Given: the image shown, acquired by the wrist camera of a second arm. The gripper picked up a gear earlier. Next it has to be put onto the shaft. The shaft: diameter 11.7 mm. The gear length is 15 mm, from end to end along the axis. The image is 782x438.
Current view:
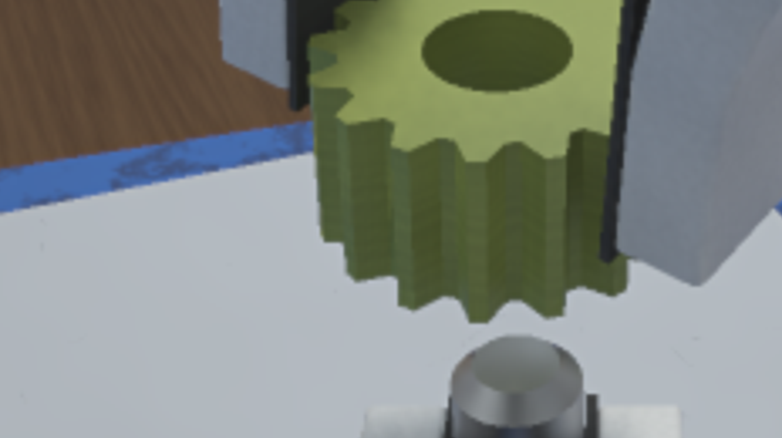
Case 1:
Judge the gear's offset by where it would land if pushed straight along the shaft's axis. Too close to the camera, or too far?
Too far.
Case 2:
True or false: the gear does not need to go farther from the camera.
True
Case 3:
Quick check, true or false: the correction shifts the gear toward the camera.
True
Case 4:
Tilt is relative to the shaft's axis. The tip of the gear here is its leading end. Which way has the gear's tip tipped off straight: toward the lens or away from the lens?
Away from the lens, by 2.0°.
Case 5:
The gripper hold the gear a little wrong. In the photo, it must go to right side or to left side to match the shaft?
Right side
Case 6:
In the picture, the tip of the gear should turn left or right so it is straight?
right
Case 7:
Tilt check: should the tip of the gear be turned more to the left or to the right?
right
